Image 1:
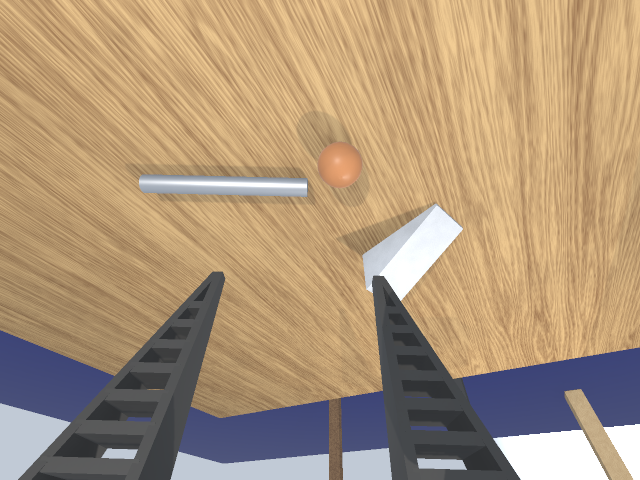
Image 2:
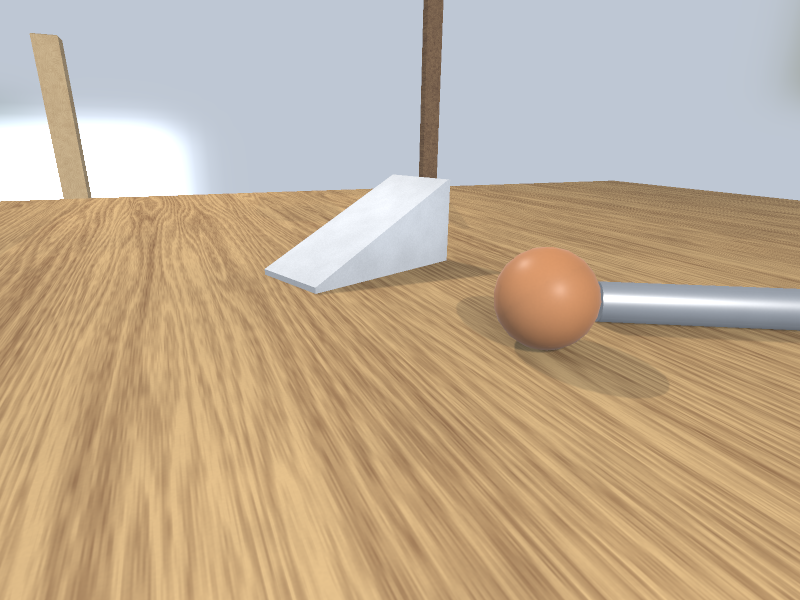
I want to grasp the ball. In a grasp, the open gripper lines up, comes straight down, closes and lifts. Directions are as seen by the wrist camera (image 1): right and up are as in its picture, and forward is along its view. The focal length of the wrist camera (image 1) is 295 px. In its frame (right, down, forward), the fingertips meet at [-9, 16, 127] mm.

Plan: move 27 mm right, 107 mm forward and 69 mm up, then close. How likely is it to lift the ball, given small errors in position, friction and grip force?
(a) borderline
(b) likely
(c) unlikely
a
